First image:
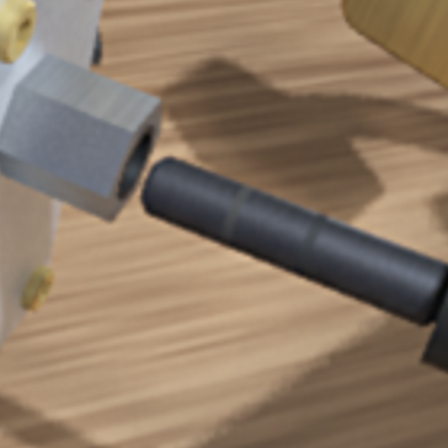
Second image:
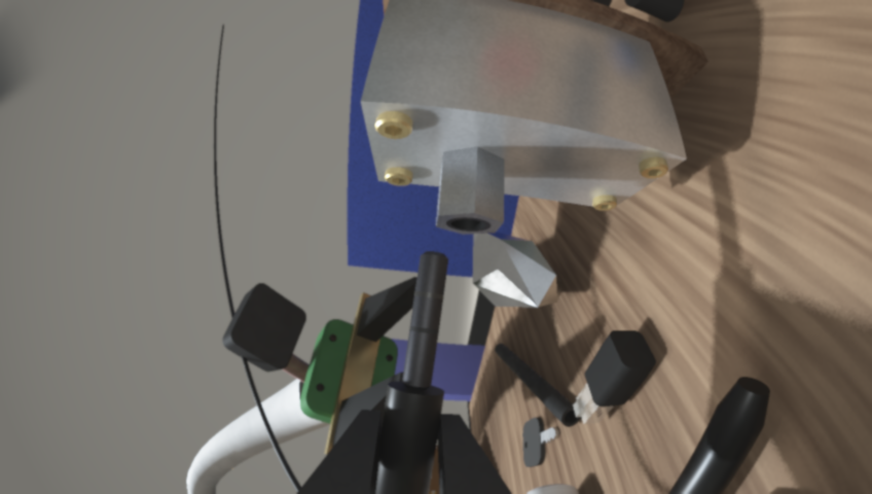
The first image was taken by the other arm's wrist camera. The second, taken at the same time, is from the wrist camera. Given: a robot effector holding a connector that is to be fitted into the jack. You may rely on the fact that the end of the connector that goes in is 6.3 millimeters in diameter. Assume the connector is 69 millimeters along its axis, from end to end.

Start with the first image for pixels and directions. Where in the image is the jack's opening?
(136, 162)
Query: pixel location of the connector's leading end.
(149, 181)
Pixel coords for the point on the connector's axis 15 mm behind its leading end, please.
(292, 238)
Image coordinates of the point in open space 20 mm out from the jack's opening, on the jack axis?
(309, 236)
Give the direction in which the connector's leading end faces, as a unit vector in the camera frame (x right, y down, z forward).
[-0.86, -0.38, 0.33]
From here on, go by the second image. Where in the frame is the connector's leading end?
(435, 253)
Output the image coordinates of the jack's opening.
(468, 224)
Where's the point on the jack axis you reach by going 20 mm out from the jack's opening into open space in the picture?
(461, 326)
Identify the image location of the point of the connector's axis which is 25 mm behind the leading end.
(419, 365)
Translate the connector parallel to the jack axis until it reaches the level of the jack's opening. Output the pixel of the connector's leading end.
(436, 234)
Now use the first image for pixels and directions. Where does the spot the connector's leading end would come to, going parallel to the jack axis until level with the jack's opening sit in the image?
(109, 164)
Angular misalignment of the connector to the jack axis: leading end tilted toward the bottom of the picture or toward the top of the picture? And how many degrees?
1 degree down
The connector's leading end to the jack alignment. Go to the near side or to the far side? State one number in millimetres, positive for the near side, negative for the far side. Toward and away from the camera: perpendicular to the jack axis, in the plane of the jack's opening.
-10.9
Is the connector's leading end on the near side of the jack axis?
Yes
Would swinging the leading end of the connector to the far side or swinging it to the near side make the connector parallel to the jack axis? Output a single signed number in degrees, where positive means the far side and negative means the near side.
-3
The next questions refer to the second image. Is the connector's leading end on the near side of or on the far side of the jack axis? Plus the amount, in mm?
8.8 mm to the far side
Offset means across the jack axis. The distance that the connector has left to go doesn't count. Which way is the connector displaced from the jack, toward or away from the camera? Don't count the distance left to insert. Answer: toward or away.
away
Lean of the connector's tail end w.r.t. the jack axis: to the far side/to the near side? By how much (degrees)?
1 degree to the far side
